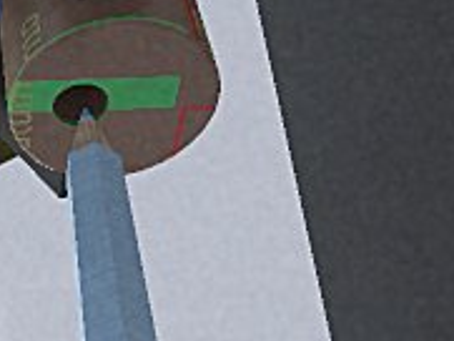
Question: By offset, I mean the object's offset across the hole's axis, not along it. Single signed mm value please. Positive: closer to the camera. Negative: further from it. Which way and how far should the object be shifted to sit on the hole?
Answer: -4.5
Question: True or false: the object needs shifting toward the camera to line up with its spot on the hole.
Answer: False
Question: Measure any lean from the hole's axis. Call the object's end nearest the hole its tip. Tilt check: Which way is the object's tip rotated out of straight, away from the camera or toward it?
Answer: The tip is rotated 19.1° away from the camera.
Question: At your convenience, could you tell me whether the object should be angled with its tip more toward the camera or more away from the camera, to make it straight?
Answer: Toward
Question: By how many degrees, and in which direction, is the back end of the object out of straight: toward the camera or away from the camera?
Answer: 19.1°, toward the camera
